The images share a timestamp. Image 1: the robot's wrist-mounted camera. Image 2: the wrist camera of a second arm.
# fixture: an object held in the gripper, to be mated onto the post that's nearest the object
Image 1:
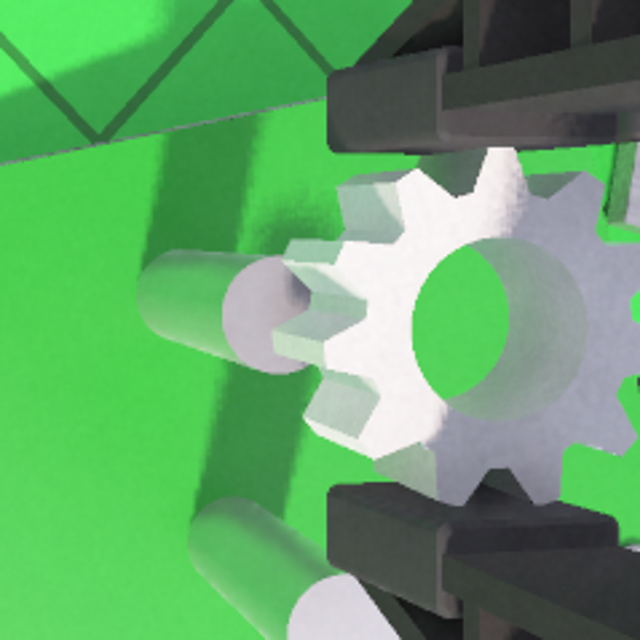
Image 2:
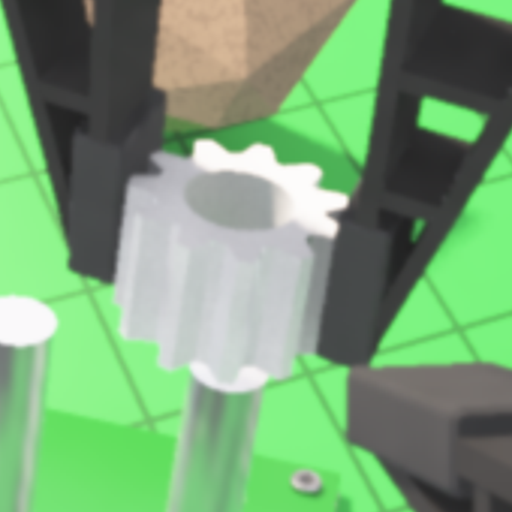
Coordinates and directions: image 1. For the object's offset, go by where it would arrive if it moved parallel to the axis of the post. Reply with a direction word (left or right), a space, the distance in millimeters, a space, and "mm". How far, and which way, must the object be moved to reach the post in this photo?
left 9.7 mm
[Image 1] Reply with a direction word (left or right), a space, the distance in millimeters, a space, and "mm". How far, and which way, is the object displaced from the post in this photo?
right 9.7 mm
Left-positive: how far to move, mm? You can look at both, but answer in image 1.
9.7 mm
